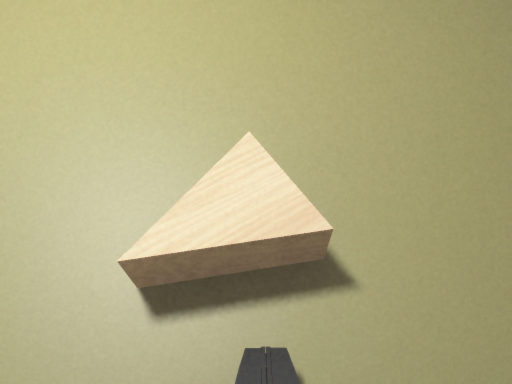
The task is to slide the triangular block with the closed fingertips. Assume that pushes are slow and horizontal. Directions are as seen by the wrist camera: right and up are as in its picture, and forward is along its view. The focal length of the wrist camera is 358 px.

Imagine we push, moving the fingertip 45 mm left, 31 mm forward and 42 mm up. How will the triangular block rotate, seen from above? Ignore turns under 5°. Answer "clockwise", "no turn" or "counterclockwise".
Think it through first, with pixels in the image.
The push goes from (265, 354) to (176, 244).
In the image, it goes mostly up.
The center of mass is at (237, 218). Projected to the push's height, it's at (238, 223).
The push's line passes left of the center of mass.
Pushing up, left of the center of mass, turns it clockwise.
Answer: clockwise

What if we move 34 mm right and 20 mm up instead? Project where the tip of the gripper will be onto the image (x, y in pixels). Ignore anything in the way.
(345, 307)

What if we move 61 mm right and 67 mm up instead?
(411, 195)
